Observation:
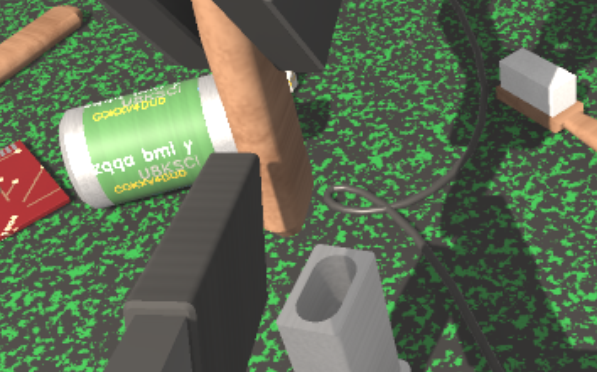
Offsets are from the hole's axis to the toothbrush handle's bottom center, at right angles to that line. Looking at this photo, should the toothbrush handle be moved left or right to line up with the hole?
It should be moved right.
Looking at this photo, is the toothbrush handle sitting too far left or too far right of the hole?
It's sitting too far left.
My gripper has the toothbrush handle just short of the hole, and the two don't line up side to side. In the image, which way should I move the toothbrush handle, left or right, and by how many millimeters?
Right, 2 mm
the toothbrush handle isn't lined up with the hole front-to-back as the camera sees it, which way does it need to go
forward, toward the camera
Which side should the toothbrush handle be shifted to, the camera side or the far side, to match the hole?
The camera side, 3 mm.
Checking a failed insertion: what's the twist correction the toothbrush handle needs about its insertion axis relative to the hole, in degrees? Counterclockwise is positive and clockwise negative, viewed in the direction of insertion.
-10.4°
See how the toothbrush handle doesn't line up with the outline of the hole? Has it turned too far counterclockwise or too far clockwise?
counterclockwise
